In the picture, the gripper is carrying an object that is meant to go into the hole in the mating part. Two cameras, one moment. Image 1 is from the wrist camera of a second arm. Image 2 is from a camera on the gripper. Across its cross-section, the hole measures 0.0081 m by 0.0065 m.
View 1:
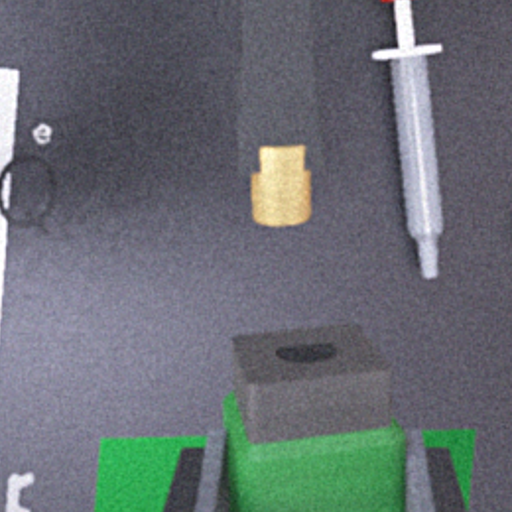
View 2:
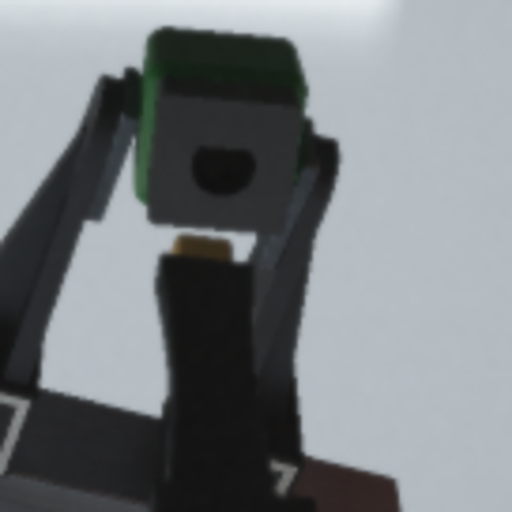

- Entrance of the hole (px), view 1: [306, 351]
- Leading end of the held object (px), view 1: [282, 217]
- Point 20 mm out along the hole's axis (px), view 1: [300, 197]
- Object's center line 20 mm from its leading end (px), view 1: [276, 54]
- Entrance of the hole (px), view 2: [223, 167]
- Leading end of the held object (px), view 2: [202, 250]
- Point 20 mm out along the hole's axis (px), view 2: [232, 235]
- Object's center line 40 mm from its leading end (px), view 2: [216, 458]
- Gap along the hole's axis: 18 mm
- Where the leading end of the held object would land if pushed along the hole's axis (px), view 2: [196, 186]
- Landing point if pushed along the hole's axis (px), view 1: [287, 362]
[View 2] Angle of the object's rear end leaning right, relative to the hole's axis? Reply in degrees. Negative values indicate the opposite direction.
-1
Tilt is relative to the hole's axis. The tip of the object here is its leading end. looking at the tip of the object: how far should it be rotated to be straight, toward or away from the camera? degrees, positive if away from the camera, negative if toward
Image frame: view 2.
+3°
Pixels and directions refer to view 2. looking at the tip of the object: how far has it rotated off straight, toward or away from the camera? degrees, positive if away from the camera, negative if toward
-3°
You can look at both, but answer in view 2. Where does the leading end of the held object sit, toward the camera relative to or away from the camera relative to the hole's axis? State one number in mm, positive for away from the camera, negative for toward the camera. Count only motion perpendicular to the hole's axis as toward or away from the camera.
2
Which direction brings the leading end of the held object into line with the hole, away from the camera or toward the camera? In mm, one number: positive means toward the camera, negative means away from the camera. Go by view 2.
2
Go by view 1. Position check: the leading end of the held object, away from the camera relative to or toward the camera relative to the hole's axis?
Toward
